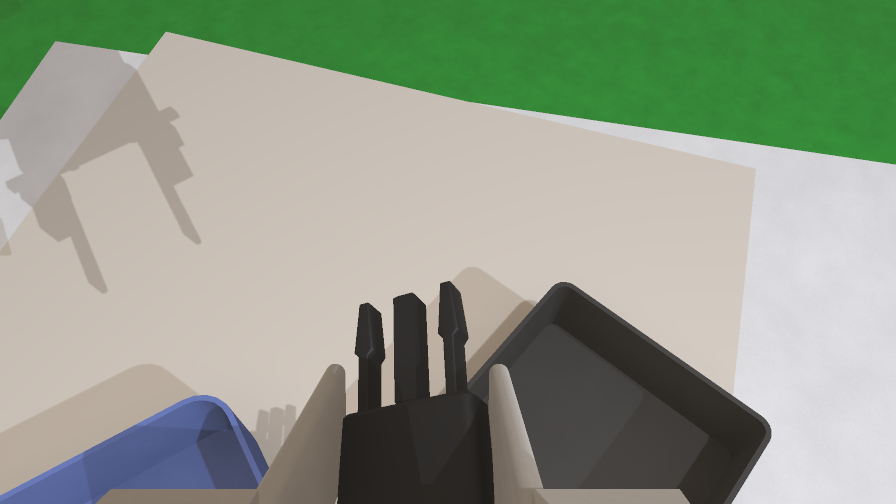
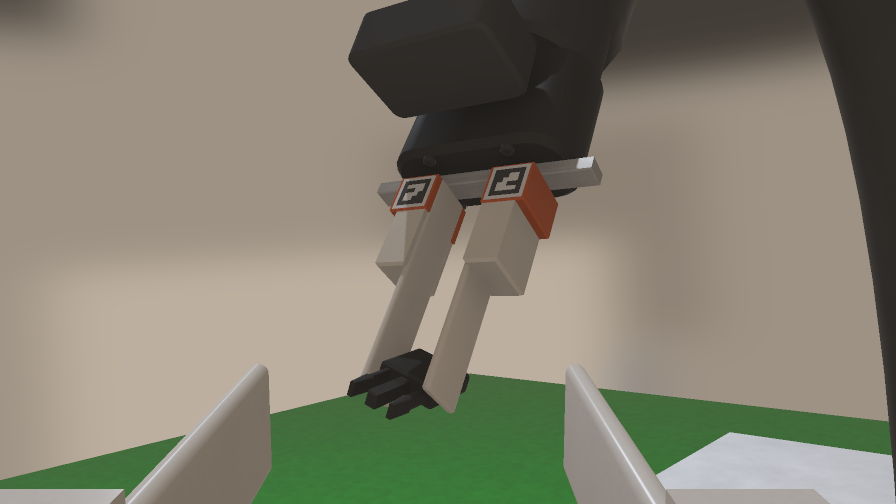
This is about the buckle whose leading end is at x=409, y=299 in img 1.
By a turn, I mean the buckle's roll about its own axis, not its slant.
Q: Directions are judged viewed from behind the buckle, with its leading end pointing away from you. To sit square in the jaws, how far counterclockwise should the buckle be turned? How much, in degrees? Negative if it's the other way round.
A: -24
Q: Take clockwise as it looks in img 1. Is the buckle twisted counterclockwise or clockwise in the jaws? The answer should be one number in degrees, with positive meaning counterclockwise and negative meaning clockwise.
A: 24
